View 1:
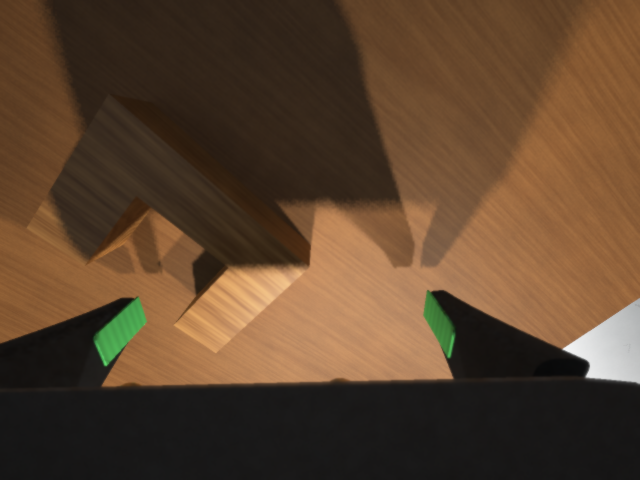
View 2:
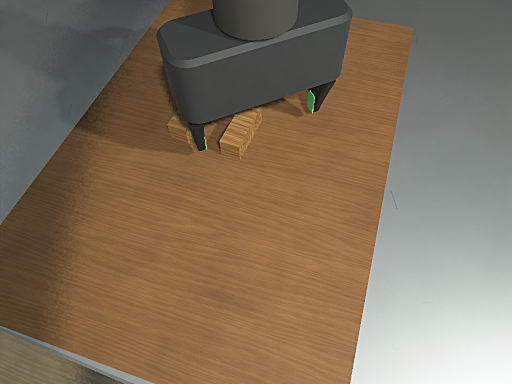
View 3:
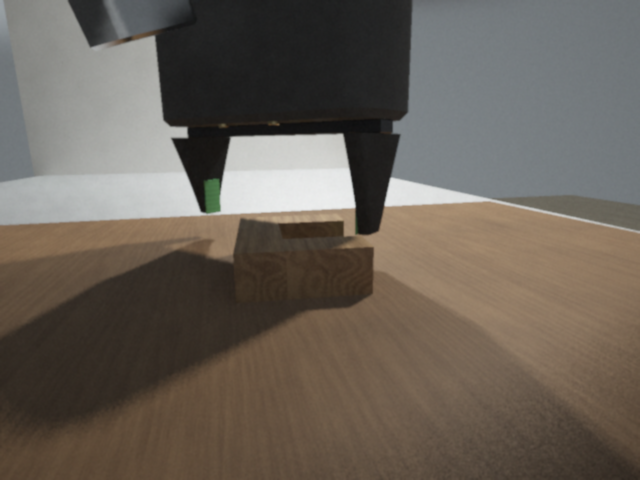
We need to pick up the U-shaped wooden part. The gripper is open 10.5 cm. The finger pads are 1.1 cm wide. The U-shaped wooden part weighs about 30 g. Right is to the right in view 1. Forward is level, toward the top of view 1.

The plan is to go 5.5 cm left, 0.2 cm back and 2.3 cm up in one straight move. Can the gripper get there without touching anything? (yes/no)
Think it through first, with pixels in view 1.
Path of the gripper's tip: [283, 306] to [85, 359]
Height above the table: 1.5 cm to 3.8 cm
Nothing is in the way.
Answer: yes
